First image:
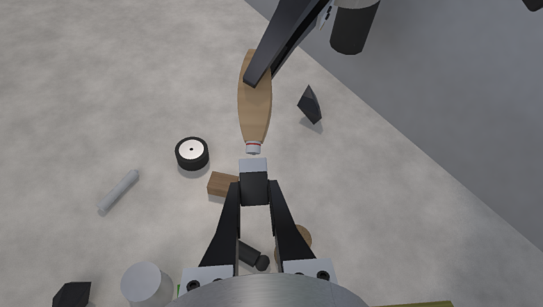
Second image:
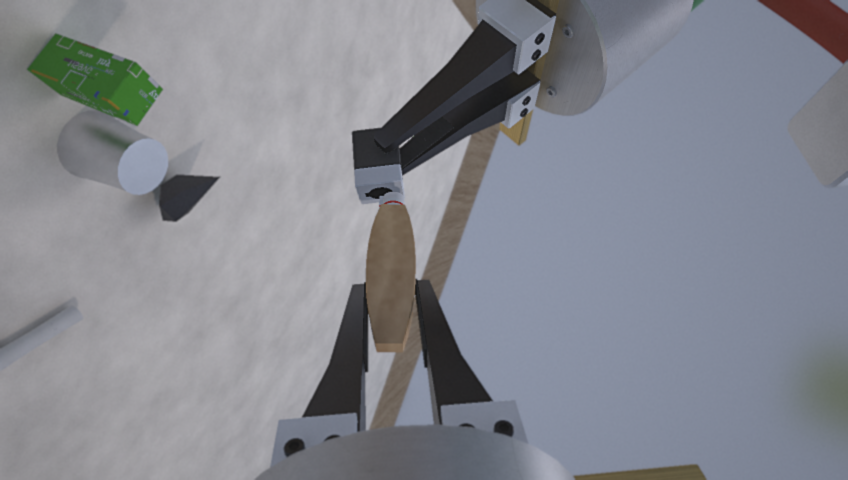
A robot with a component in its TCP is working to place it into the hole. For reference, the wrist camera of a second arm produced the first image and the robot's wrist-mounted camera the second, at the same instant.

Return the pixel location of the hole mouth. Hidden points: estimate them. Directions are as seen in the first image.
(252,158)

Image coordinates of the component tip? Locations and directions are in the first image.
(253,153)

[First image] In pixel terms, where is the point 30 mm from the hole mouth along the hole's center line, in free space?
(249,103)

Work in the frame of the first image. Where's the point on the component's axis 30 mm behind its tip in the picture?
(255,97)

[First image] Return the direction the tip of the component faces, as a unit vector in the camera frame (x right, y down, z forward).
[-0.03, 0.99, -0.17]

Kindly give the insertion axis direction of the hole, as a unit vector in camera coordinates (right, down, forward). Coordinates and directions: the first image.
[0.06, 1.00, -0.07]

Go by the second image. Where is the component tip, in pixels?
(393,197)

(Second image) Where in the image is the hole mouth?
(380,193)

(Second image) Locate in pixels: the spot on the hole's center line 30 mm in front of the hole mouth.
(387,270)

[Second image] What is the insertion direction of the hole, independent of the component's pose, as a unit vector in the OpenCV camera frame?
[-0.11, -0.91, 0.40]

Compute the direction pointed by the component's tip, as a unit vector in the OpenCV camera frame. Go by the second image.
[0.00, -0.87, 0.49]

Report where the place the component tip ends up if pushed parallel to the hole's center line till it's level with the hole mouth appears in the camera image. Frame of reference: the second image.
(393,191)

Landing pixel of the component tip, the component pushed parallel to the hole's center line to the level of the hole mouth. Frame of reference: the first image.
(253,158)

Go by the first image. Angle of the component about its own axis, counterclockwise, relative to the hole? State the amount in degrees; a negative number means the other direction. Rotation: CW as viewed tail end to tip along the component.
-5

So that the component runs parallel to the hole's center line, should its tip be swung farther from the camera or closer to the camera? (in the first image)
farther

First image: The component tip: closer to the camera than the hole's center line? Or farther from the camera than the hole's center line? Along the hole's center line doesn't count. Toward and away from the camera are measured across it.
closer

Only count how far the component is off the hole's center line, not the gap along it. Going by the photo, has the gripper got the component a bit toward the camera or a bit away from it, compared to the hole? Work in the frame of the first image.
A bit toward the camera, 5 mm.

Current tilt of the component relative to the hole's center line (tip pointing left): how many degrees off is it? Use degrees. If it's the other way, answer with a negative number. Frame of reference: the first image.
6

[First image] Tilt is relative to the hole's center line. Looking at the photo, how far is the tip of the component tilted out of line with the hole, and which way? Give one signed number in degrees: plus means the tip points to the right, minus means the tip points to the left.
-6°

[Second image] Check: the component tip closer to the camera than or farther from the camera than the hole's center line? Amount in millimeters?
closer, 1 mm
